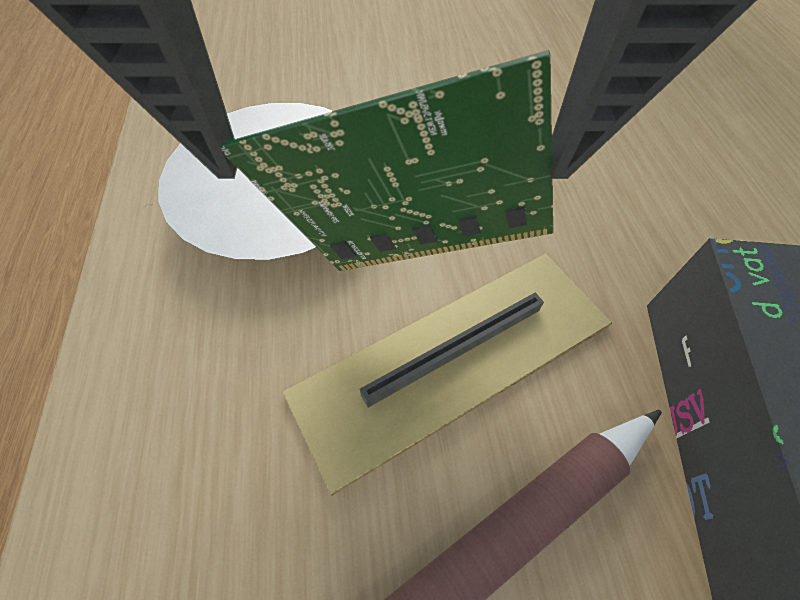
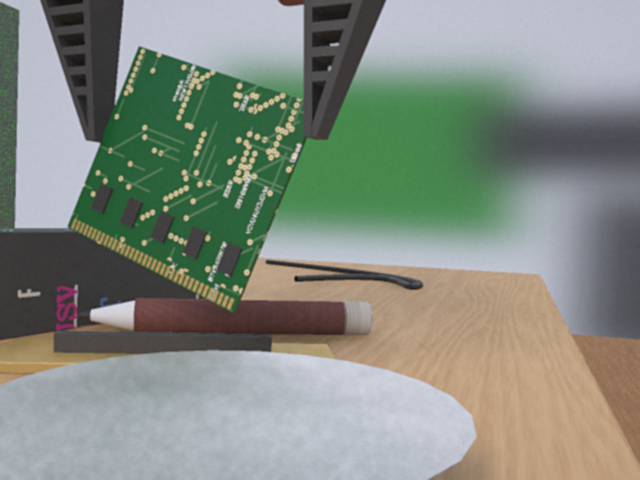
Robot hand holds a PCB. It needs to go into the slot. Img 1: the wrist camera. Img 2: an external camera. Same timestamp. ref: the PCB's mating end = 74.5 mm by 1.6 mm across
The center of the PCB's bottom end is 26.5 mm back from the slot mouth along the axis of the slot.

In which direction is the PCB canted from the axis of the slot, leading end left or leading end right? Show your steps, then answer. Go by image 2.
Leading end at [145, 267]
50 mm back along its center line: [201, 127]
If it were straight, that would be at [149, 115]
The difference has a component of 52.2 px right
At about 3.11 px/mm, that's 52.2 / 3.11 = 16.8 mm
Its top leans asin(16.8 / 50) = 20° that way, so its leading end points left
So: Left
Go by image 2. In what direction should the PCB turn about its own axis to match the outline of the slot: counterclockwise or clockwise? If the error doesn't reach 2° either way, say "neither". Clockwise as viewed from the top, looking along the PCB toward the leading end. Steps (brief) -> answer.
Across its leading end, its midline runs from [71, 228] to [230, 311]
Matched to the slot, that would run from [41, 226] to [245, 306]
So it's rolled about 30° clockwise
So: Counterclockwise
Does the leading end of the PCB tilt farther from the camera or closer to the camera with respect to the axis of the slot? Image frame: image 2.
Farther
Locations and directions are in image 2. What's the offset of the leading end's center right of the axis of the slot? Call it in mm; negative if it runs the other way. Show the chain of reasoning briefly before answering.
Leading end at [145, 267], slot at [165, 333]
Gap along the axis ≈ 26.5 mm
Pushed straight in, it lands at [143, 346]
Its miss has a component of 22.0 px left
Scale that way ≈ 2.93 px/mm
Offset = 22.0 / 2.93 = 7.5 mm
So: -7.5
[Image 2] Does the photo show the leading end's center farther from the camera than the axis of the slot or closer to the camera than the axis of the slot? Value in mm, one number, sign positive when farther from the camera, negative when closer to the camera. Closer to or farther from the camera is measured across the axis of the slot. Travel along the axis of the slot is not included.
-21.7
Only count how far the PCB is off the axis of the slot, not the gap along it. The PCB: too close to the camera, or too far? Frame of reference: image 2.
Too close
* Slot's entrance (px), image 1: [457, 342]
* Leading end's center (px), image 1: [439, 251]
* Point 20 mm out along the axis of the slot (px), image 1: [464, 316]
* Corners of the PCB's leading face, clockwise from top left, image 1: [343, 266], [547, 230], [548, 234], [343, 270]
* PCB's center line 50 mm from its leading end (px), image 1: [393, 159]
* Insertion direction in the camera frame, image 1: [0.00, 0.53, 0.85]
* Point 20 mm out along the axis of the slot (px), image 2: [167, 279]
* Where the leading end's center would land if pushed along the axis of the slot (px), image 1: [433, 292]
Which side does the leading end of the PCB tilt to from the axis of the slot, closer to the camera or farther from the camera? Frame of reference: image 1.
Farther
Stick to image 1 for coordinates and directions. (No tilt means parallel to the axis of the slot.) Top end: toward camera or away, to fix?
away
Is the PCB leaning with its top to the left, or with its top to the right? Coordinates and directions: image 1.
Top to the left
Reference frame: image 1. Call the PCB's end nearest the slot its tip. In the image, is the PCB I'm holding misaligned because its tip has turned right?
Yes
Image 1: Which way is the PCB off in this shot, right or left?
It's off to the left.
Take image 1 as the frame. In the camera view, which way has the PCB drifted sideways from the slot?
To the left
